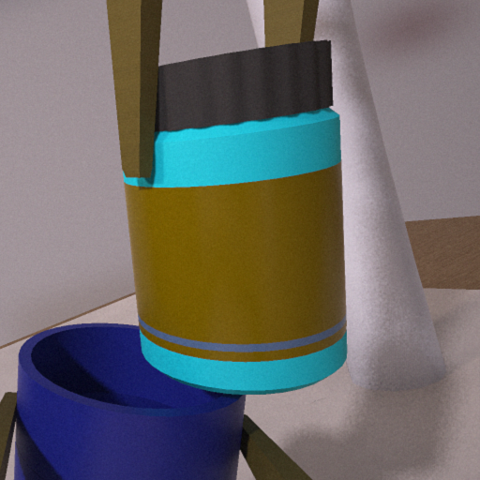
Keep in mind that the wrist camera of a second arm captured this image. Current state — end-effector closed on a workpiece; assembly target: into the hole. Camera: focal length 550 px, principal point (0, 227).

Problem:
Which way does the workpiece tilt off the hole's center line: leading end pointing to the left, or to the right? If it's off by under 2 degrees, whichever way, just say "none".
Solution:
right

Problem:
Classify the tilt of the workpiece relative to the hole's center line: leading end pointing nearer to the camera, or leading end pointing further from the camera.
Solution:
further

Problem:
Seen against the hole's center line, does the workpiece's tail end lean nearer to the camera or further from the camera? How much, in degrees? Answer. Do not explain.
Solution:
nearer, 4 degrees
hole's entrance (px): (127, 360)
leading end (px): (237, 352)
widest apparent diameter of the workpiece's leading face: 184 px
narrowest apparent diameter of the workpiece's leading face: 73 px
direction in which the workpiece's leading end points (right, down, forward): [0.15, 0.97, 0.18]
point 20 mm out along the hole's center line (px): (133, 279)
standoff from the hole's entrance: 5.2 mm
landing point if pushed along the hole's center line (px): (235, 374)
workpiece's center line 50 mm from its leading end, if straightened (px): (262, 129)
